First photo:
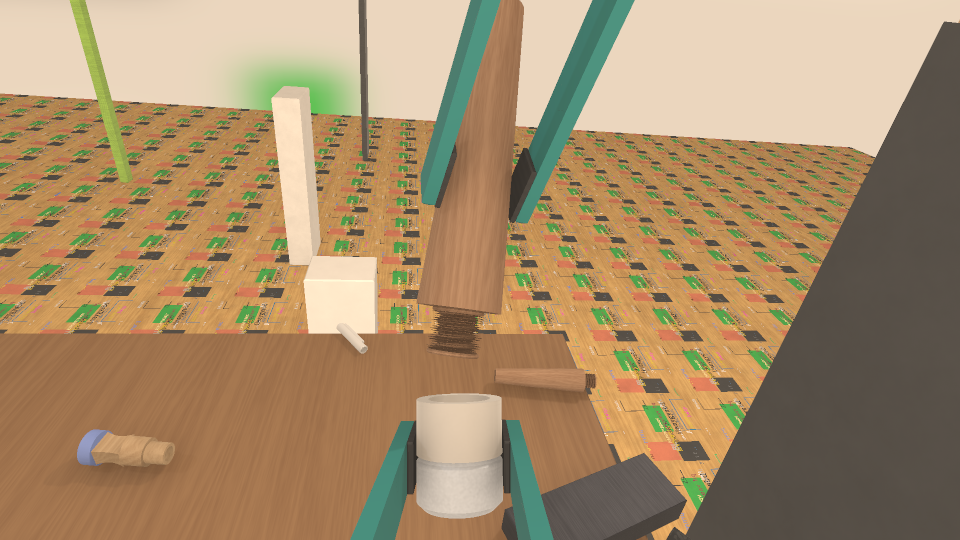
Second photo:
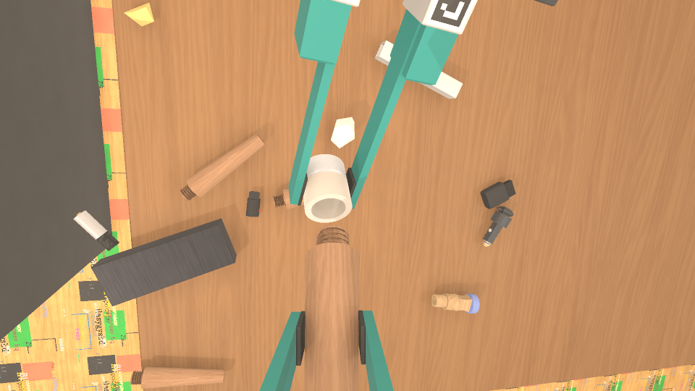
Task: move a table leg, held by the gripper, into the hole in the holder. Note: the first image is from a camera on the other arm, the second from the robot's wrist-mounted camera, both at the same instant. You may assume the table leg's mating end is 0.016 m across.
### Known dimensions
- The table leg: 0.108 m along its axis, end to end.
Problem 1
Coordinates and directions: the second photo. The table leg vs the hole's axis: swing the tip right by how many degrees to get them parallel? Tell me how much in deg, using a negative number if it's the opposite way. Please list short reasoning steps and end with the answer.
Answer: Tip at (332, 234)
50 mm back along its center line: (331, 337)
If it were straight, that would be at (348, 338)
The difference has a component of 15.9 px left
At about 2.51 px/mm, that's 15.9 / 2.51 = 6.3 mm
Its rear end leans asin(6.3 / 50) = 7° that way, so its tip points right
Final answer: -7
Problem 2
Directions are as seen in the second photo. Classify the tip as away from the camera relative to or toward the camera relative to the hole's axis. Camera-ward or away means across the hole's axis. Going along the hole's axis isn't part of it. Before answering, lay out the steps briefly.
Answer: The second photo: tip at (332, 234), hole at (328, 209)
The first photo: tip at (452, 355), hole at (459, 398)
Let g be the gap along the axis, d the offset away from the second photo's camera, and s the offset to the right in the second photo
s ≈ 0.3 mm
In the second photo it looks 12.3 mm out along the axis: 0.81 g + 0.59 d = 12.3
In the first photo it looks 12.2 mm out along the axis: 0.99 g + 0.11 d - 0.04 s = 12.2
Solving: g = 11.8 mm, d = 4.6 mm
Final answer: away
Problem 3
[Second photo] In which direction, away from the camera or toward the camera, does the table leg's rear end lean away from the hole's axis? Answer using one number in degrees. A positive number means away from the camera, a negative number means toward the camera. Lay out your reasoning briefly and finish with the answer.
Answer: Tip at (332, 234)
50 mm back along its center line: (331, 337)
If it were straight, that would be at (348, 338)
The difference has a component of 2.8 px toward the camera
At about 0.78 px/mm, that's 2.8 / 0.78 = 3.6 mm
Its rear end leans asin(3.6 / 50) = 4° that way, so its tip points away from the camera
Final answer: -4
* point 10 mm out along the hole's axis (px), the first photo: (458, 361)
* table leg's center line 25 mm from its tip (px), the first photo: (464, 270)
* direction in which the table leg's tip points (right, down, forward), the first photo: [-0.13, 0.99, -0.11]
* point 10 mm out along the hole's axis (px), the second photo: (331, 225)
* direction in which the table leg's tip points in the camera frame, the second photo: [-0.02, -0.74, 0.67]
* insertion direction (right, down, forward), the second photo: [-0.15, -0.78, 0.61]
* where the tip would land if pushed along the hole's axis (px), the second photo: (329, 214)
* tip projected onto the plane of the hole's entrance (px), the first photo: (452, 396)
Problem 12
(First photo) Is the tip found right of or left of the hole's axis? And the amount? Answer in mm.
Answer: 1.8 mm left
